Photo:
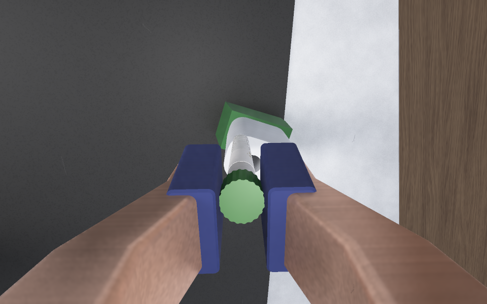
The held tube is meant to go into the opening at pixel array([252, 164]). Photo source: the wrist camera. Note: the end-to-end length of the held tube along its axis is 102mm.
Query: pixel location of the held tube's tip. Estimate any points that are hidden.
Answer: (240, 141)
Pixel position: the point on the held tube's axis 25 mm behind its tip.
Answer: (240, 148)
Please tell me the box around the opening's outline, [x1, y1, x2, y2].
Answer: [242, 155, 261, 173]
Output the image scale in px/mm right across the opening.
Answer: 1.8
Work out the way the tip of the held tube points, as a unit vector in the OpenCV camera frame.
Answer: [-0.02, -0.16, 0.99]
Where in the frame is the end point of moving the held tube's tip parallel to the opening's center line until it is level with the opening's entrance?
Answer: (240, 140)
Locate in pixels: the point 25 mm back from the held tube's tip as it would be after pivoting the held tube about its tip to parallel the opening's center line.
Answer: (241, 153)
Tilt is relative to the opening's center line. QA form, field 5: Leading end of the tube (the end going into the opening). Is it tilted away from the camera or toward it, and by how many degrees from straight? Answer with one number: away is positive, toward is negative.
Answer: 6°
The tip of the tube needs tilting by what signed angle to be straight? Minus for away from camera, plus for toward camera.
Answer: +6°
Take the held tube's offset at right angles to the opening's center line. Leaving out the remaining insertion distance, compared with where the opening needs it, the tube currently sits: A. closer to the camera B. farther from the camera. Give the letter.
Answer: A
